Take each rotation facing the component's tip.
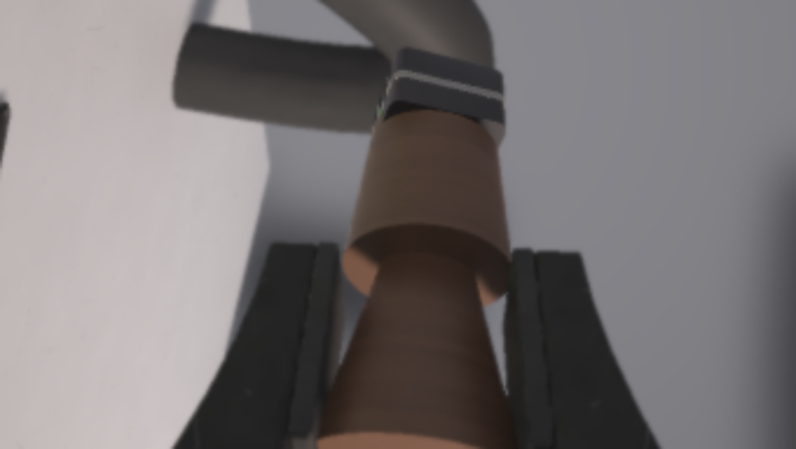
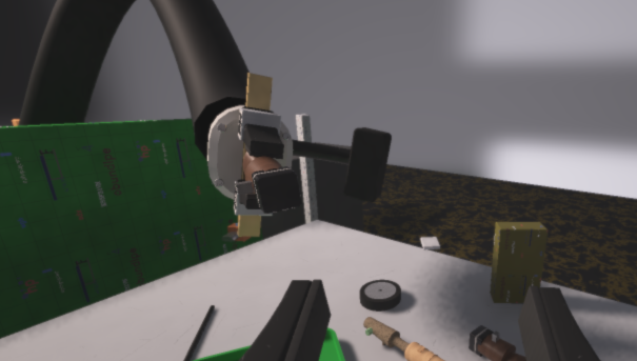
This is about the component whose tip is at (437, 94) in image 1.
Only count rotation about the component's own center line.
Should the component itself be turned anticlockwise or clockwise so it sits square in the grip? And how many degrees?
15 deg clockwise
